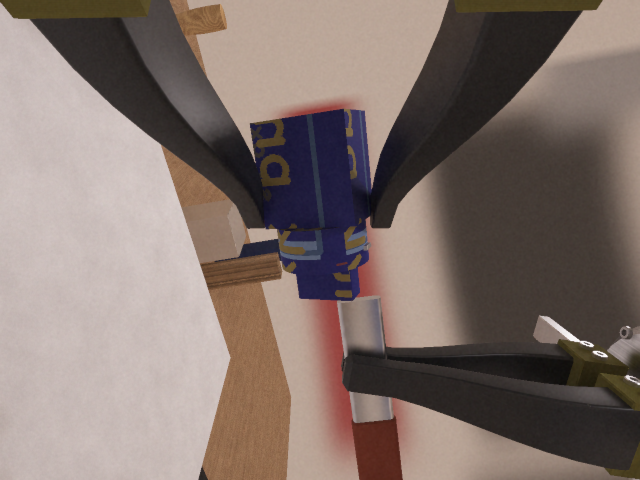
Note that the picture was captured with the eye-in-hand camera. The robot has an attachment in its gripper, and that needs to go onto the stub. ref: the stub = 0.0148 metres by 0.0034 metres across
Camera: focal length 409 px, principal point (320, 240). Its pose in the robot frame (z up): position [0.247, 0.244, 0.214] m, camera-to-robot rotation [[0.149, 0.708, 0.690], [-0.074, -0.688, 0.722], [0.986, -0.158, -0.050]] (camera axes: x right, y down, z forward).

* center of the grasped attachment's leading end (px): (329, 295)
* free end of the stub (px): (358, 299)
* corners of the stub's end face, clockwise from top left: (337, 300), (379, 294), (380, 298), (337, 303)
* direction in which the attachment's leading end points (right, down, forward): [0.12, 0.97, 0.22]

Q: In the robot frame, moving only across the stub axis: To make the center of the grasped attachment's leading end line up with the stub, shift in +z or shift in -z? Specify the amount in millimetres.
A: +z, 9.5 mm

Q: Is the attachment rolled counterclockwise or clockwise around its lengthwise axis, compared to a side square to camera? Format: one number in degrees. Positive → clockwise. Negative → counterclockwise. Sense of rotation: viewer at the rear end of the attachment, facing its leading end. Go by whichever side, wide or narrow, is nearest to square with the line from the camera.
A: 24.2

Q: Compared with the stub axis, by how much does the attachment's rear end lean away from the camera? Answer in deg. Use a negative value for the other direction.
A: -0.3

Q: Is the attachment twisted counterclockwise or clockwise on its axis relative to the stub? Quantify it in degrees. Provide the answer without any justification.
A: clockwise, 22.1°

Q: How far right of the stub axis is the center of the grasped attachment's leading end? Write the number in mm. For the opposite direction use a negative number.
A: -9.6

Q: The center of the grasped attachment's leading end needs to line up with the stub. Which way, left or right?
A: right

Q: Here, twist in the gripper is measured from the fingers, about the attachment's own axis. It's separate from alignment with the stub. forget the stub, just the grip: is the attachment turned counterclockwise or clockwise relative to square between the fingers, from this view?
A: clockwise

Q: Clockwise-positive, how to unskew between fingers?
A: -21.9°

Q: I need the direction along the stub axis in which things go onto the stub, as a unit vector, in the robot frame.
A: [0.86, -0.52, -0.03]

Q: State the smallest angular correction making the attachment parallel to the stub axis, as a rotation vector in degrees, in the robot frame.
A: [-1, -1, 0]

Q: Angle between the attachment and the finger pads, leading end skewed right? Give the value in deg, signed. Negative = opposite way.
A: 6.3

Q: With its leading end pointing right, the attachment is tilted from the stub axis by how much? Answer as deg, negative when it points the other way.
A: -1.1
